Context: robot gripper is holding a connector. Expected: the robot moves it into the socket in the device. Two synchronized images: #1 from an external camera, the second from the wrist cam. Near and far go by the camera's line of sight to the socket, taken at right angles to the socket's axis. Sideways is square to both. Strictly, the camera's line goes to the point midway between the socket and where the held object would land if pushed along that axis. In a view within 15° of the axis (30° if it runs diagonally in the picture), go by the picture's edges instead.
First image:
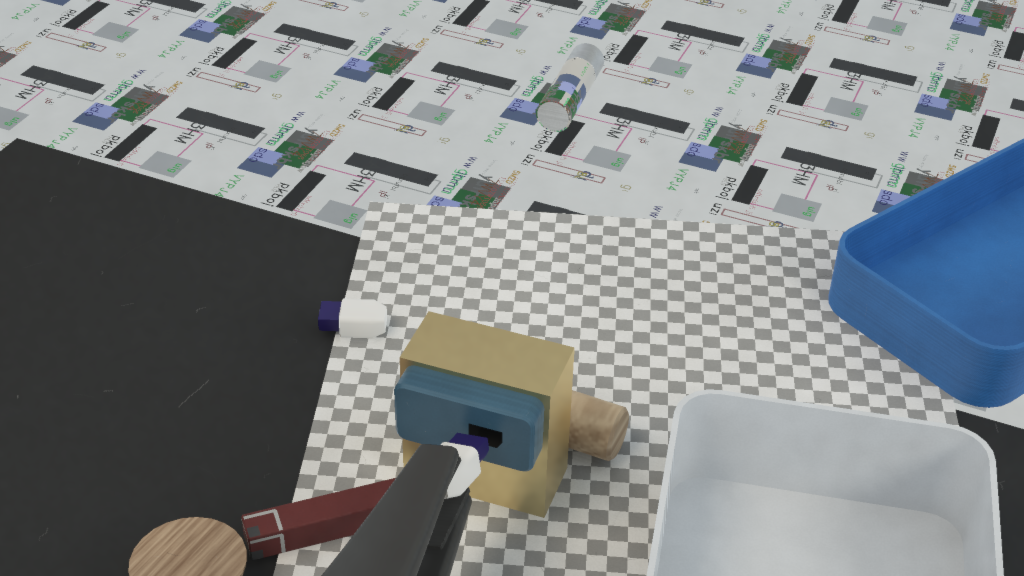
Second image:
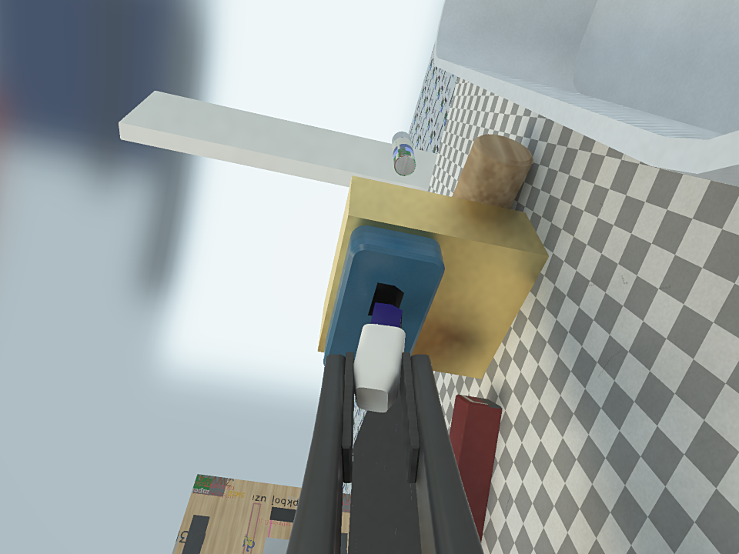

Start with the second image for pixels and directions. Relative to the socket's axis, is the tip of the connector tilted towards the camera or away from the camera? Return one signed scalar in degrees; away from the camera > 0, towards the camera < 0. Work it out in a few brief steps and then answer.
Tip at [388, 318]
30 mm back along its center line: [373, 394]
If it were straight, that would be at [391, 389]
The difference has a component of 6.8 px away from the camera
At about 2.32 px/mm, that's 6.8 / 2.32 = 2.9 mm
Its rear end leans asin(2.9 / 30) = 6° that way, so its tip points towards the camera
Final answer: -6
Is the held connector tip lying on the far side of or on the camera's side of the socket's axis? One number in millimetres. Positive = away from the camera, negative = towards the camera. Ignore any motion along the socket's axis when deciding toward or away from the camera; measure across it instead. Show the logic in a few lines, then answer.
The second image: tip at [388, 318], socket at [386, 301]
The first image: tip at [474, 444], socket at [485, 436]
Let g be the gap along the axis, d the offset away from the second image's camera, and s the offset to the right in the second image
s ≈ 0.5 mm
In the second image it looks 5.5 mm out along the axis: 0.64 g + 0.77 d = 5.5
In the first image it looks -2.5 mm across the axis (right is positive): -0.82 d + 0.57 s = -2.5
Solving: g = 4.5 mm, d = 3.4 mm
Final answer: +3.4
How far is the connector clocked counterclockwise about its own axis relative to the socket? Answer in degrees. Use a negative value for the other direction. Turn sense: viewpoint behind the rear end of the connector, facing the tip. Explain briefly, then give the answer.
Across its tip, its midline runs from [375, 316] to [401, 319]
Matched to the socket, that would run from [375, 314] to [401, 321]
So it's rolled about 13° counterclockwise
Final answer: +13
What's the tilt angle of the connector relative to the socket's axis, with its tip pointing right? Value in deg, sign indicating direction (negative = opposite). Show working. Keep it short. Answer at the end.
Tip at [388, 318]
30 mm back along its center line: [373, 394]
If it were straight, that would be at [391, 389]
The difference has a component of 18.3 px left
At about 3.52 px/mm, that's 18.3 / 3.52 = 5.2 mm
Its rear end leans asin(5.2 / 30) = 10° that way, so its tip points right
Final answer: +10
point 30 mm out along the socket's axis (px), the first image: [458, 487]
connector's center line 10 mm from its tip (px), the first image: [461, 457]
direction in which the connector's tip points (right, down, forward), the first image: [0.46, -0.44, 0.77]
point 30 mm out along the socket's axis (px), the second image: [388, 368]
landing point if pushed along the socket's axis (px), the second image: [388, 309]
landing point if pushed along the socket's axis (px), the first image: [478, 437]
